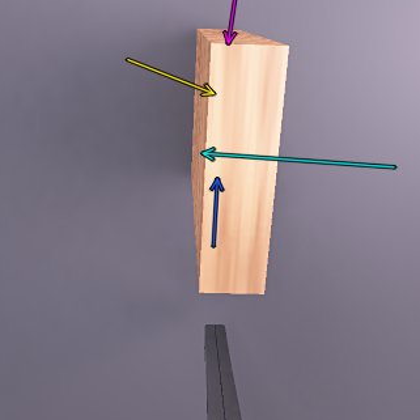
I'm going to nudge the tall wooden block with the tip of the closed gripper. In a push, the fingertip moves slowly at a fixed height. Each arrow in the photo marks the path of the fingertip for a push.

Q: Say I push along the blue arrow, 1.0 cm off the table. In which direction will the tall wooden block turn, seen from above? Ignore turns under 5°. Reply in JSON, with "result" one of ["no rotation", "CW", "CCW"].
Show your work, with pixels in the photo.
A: The push goes from (213, 246) to (217, 179).
In the photo, it goes mostly up.
The center of mass is at (223, 133). Projected to the push's height, it's at (216, 113).
The push's line passes through the center of mass.
Pushing up, through the center of mass, slides it with almost no turn.
Answer: {"result": "no rotation"}
